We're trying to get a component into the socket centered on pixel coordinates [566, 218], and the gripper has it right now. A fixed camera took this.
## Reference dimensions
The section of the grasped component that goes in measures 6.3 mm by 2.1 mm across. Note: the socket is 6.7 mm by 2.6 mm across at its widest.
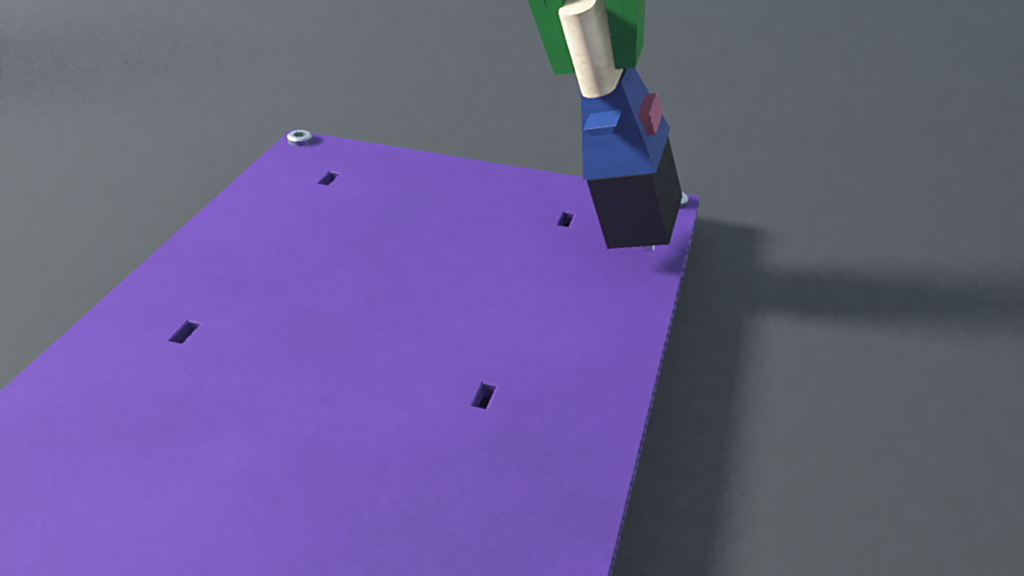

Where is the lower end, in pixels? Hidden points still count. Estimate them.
[651, 243]
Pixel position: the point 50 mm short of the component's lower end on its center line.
[595, 35]
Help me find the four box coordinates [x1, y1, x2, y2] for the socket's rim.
[557, 211, 574, 226]
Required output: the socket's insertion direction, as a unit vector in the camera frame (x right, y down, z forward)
[-0.04, 0.83, 0.56]
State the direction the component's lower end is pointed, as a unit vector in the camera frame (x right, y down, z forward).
[0.29, 0.77, 0.57]
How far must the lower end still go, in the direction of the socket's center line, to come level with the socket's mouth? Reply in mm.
3.4 mm
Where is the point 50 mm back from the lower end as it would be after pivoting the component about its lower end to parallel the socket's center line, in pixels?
[682, 21]
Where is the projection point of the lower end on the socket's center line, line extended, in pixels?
[567, 206]
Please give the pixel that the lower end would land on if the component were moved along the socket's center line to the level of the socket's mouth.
[649, 256]
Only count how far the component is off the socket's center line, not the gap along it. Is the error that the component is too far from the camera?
No
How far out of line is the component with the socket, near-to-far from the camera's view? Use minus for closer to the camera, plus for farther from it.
-12.7 mm
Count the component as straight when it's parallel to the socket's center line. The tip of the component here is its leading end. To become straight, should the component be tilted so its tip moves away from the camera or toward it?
It should be tilted so its tip moves toward the camera.
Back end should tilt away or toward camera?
away
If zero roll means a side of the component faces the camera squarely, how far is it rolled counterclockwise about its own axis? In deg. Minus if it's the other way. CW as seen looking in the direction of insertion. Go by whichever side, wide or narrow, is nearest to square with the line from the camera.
-19
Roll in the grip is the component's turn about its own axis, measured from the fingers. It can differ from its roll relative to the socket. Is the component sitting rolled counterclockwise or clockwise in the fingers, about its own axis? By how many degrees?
clockwise, 4 degrees
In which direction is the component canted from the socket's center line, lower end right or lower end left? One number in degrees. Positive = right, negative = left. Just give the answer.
19
